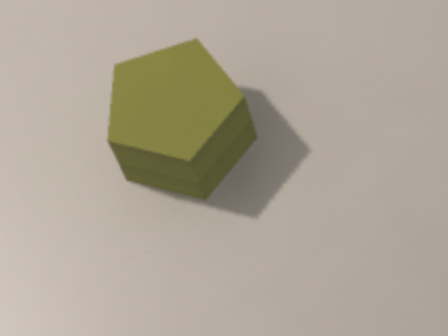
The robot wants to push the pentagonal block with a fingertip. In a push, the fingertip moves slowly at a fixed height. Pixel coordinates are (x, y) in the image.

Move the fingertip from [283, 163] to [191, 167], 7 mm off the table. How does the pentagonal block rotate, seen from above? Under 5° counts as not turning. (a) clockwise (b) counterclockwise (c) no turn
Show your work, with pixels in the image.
In the image, it goes mostly left.
The center of mass is at [178, 120]. Projected to the push's height, it's at [183, 132].
The push's line passes below the center of mass.
Pushing left, below the center of mass, turns it clockwise.
Answer: a
